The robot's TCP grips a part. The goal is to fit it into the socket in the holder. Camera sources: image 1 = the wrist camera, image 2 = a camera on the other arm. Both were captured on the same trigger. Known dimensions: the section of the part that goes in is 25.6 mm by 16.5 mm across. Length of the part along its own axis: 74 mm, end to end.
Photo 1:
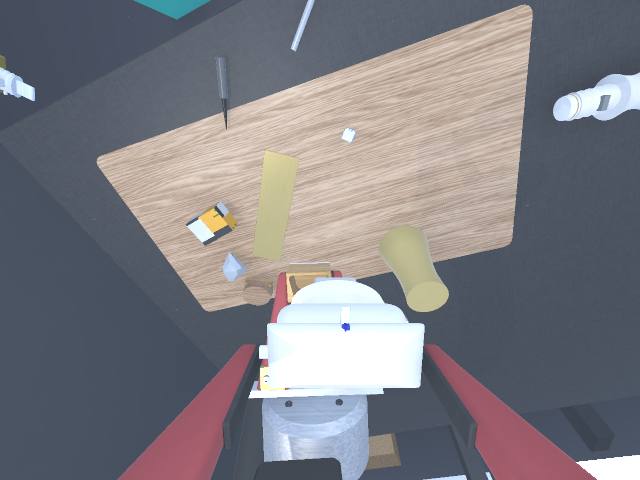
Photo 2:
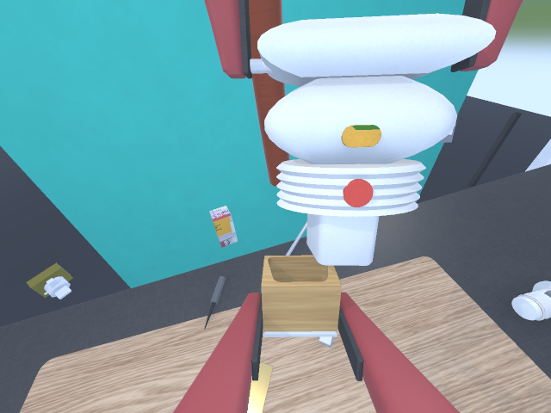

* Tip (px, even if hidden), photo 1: [334, 289]
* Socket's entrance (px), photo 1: [309, 287]
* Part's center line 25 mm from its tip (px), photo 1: [337, 306]
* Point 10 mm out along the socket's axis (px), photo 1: [308, 293]
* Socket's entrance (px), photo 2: [298, 268]
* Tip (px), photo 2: [340, 253]
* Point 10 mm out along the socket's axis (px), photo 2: [299, 246]
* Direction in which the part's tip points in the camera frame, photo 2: [0.02, 0.94, 0.33]
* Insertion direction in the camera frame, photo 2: [0.02, 0.94, 0.33]
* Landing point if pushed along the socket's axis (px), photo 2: [339, 267]
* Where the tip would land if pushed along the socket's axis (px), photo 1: [334, 286]

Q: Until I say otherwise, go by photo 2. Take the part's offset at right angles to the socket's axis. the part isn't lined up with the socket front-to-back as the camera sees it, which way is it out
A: back, away from the camera

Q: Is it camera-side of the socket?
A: No.

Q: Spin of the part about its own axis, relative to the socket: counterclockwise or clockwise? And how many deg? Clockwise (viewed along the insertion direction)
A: 2.1° clockwise
